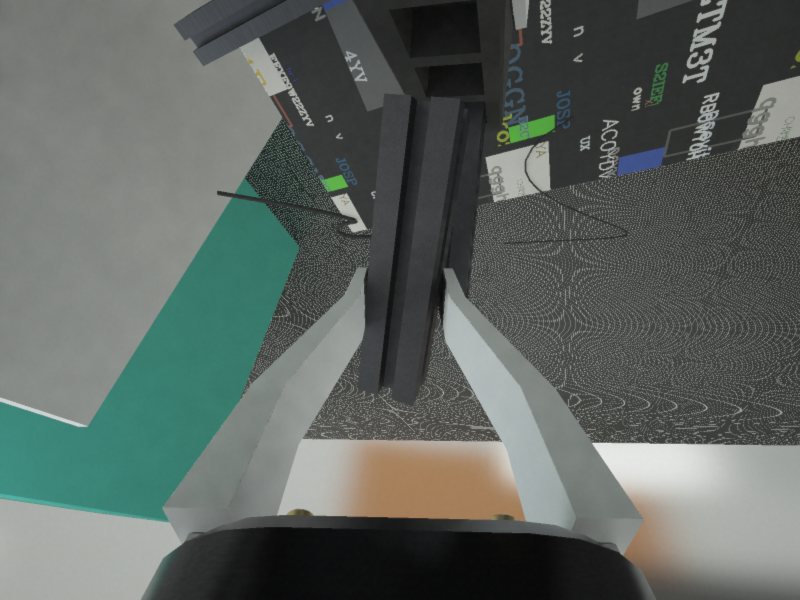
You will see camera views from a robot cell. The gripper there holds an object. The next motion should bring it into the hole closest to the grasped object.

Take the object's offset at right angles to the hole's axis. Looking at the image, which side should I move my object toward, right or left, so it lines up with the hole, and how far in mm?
Right, 0.9 mm
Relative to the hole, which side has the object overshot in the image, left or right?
Left
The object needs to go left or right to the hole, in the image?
Right
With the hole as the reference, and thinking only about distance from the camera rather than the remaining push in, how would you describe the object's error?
Further from the camera than the target
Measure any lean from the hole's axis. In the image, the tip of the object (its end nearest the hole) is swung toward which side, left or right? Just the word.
right
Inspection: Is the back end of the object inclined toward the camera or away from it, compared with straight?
The back end is inclined 13° away from the camera.
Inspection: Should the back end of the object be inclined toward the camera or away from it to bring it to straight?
The back end should be inclined 13° toward the camera.
